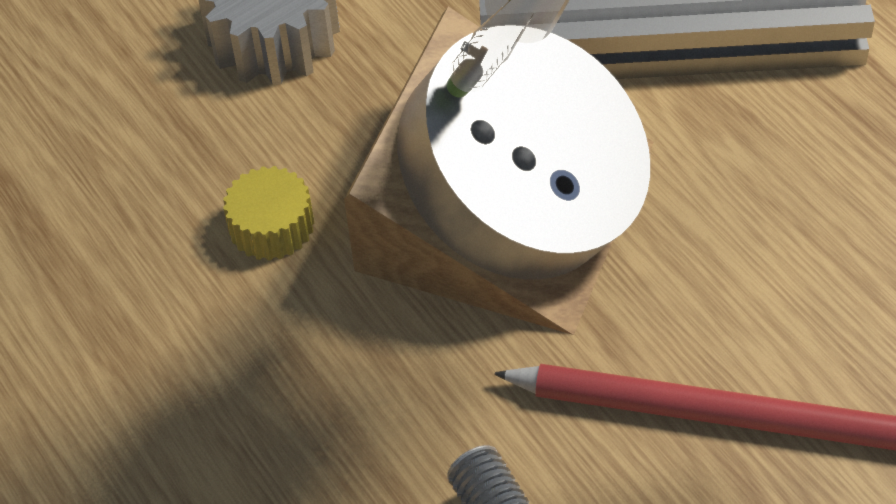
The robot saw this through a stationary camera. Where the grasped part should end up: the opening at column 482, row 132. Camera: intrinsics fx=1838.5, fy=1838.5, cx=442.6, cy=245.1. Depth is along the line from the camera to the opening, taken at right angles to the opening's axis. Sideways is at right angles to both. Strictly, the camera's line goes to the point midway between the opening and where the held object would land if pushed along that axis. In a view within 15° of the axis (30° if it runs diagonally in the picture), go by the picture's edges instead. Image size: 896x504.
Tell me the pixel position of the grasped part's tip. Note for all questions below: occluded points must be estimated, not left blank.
[457, 86]
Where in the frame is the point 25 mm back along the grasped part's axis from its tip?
[488, 48]
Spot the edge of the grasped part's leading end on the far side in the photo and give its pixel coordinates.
[465, 79]
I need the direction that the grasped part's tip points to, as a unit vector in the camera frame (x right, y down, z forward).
[-0.33, 0.34, 0.88]
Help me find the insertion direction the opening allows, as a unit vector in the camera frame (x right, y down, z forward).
[-0.42, 0.39, 0.82]
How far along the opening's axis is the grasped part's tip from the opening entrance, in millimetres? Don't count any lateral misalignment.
1.4 mm
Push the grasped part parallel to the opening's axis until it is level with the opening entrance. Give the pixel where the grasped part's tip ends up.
[455, 88]
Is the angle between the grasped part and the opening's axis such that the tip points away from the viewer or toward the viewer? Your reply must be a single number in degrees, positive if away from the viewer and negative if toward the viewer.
+6
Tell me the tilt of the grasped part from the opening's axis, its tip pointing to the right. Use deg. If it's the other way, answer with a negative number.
+2
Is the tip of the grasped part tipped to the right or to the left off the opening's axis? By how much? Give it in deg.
2° right
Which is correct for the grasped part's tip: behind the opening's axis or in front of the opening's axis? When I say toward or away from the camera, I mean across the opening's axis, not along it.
behind
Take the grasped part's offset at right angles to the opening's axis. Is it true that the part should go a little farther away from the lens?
No
